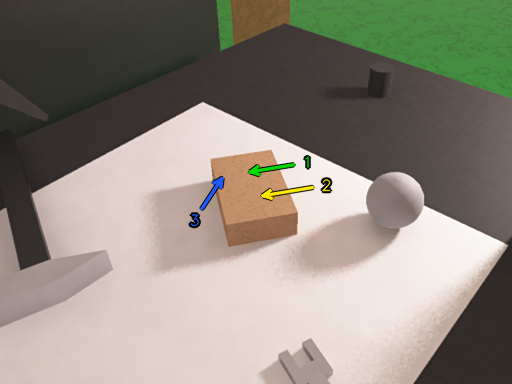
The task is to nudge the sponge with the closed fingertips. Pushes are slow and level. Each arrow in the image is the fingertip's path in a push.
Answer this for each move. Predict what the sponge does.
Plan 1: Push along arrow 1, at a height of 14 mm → It slides, and turns counterclockwise by about 30° (seen from above).
